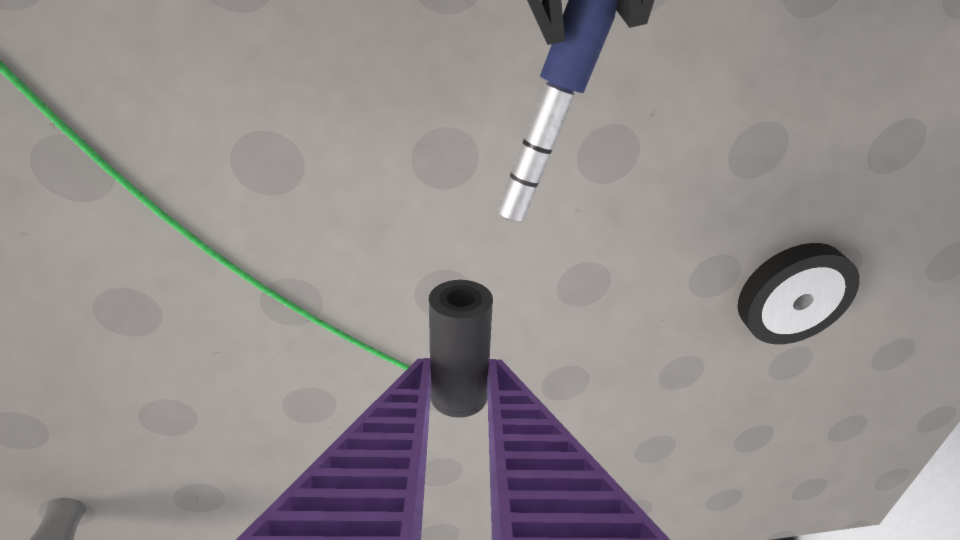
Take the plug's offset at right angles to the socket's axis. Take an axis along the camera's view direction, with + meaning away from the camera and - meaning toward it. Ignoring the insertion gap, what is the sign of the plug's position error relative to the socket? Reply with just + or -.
+
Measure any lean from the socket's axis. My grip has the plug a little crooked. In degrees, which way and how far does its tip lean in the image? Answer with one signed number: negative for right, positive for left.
17°
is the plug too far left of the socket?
no
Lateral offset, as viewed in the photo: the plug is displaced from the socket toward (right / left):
Right
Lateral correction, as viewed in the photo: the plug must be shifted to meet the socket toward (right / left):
Left
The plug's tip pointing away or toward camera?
toward
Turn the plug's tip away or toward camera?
away
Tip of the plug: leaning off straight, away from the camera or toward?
Toward
